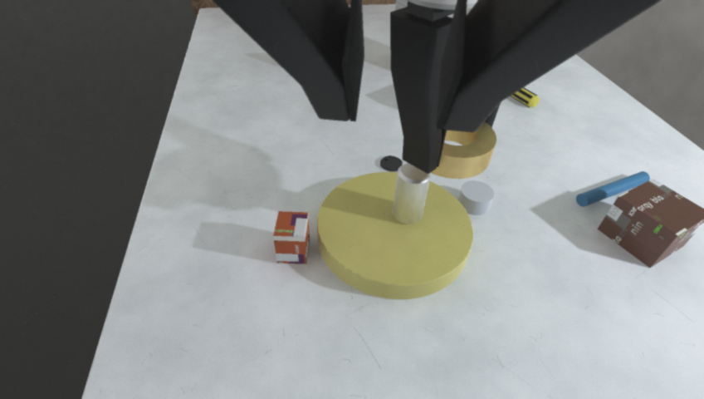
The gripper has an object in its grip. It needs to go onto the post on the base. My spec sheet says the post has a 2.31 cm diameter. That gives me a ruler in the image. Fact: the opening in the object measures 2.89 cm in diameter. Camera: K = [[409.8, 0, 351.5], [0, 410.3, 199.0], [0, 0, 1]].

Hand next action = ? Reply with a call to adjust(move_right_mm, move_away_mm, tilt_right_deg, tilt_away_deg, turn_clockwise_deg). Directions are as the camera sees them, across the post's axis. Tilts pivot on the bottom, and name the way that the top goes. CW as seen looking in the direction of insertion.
adjust(-20.6, -6.8, 0, 1, 0)
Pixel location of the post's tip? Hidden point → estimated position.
(414, 170)
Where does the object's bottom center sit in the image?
(449, 153)
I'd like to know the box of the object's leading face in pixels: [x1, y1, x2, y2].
[409, 130, 489, 179]
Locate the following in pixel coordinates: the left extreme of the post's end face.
(401, 168)
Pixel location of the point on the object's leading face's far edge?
(452, 131)
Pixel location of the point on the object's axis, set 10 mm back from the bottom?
(452, 141)
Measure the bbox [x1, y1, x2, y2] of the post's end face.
[401, 162, 428, 179]
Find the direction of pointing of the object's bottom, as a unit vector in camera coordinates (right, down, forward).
[-0.03, 0.72, 0.69]
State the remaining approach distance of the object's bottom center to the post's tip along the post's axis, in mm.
15.1 mm
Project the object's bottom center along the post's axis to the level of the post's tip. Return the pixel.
(445, 170)
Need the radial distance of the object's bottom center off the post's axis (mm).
21.7
